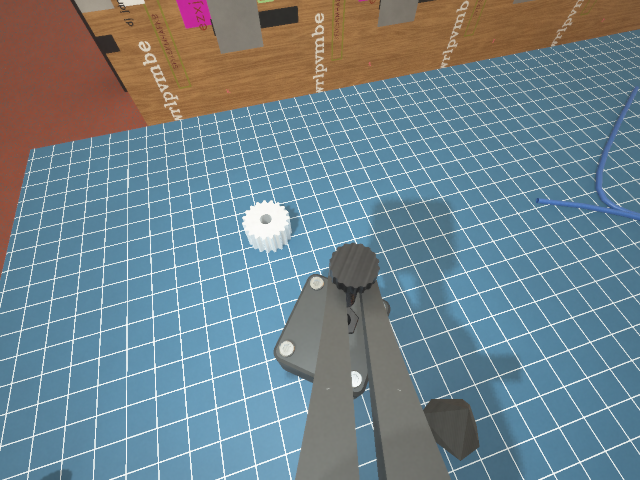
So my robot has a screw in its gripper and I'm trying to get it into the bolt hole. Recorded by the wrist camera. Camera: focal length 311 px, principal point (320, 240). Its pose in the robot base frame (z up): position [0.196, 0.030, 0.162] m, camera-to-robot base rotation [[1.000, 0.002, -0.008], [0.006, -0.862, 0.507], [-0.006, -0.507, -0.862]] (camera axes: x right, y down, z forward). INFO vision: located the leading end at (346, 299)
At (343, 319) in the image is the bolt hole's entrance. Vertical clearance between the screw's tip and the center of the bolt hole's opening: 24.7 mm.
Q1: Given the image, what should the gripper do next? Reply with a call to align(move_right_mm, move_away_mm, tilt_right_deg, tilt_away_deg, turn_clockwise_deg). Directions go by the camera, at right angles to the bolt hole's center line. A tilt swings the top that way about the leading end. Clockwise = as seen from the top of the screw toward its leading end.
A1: align(0.1, -0.2, 0, 0, 0)
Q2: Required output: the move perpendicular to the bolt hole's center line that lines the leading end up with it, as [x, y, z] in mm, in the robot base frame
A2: [0.1, -0.2, 0.0]
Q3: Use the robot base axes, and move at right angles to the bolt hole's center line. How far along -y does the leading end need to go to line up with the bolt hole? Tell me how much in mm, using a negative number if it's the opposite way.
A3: 0.2
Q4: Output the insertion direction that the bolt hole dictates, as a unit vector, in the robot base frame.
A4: [0.00, 0.00, -1.00]
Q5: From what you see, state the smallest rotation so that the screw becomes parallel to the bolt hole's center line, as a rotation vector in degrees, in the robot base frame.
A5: [0, 0, 0]
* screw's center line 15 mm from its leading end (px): (350, 283)
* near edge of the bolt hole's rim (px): (341, 327)
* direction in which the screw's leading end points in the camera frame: [0.00, 0.51, 0.86]
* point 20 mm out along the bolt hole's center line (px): (346, 304)
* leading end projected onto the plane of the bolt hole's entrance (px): (343, 319)
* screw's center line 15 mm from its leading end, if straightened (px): (350, 284)
